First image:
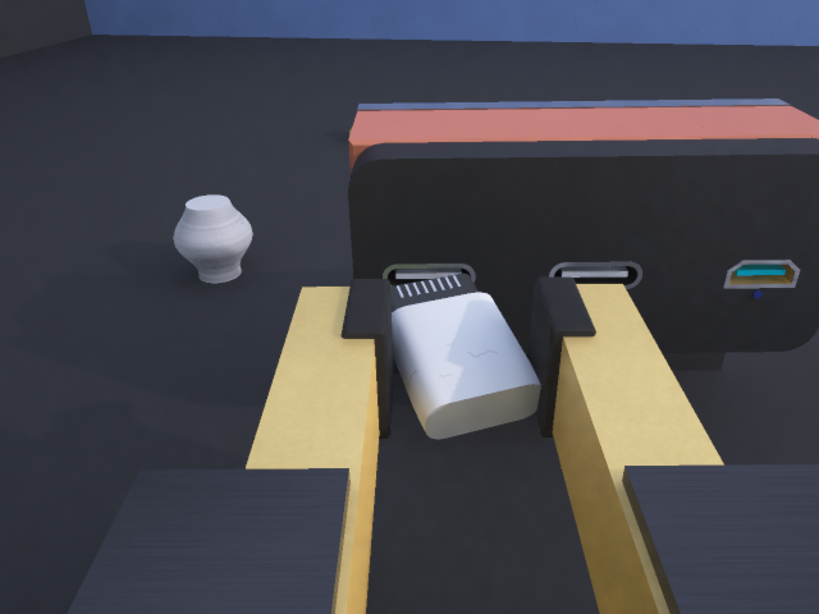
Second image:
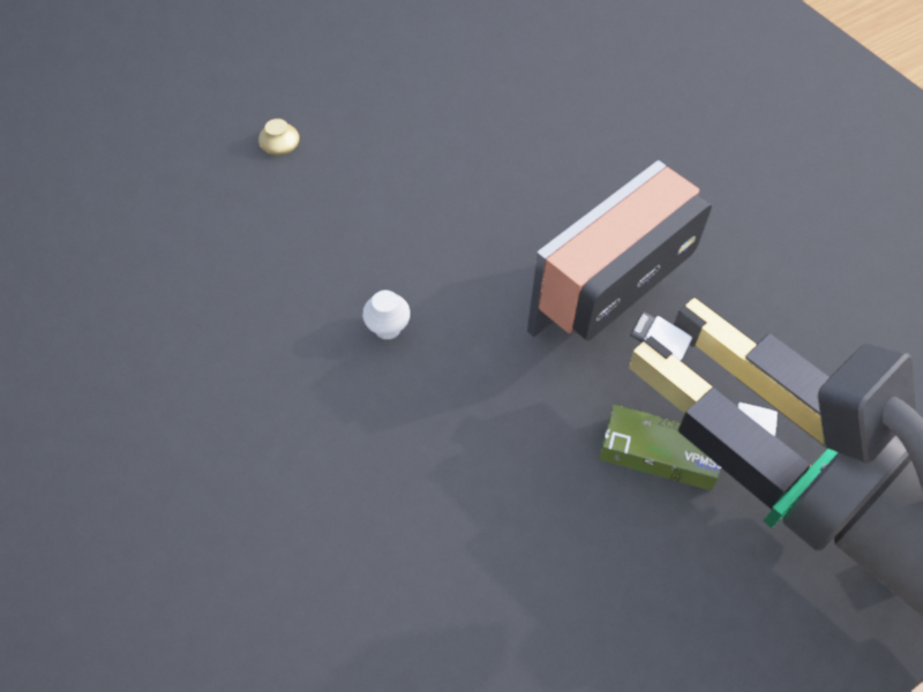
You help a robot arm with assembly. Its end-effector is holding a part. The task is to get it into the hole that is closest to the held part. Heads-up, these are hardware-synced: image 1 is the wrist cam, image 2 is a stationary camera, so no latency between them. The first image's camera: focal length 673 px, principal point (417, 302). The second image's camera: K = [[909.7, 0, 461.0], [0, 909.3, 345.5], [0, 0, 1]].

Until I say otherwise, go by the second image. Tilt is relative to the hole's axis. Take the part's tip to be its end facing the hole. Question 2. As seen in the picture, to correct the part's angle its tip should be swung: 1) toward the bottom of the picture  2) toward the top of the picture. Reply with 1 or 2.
2

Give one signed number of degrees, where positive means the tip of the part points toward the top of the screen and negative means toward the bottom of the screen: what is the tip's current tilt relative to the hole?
-8

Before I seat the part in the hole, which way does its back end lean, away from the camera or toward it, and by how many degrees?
Away from the camera, by 20 degrees.

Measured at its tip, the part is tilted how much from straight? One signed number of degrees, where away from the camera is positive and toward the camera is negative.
-20°

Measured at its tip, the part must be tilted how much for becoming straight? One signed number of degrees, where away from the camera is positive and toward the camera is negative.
+20°

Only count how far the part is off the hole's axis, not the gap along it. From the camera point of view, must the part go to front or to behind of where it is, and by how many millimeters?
To behind, 8 mm

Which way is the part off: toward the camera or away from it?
Toward the camera, 8 mm.

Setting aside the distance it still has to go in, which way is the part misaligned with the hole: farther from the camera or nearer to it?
Nearer

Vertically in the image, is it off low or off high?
High

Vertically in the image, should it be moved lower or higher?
Lower
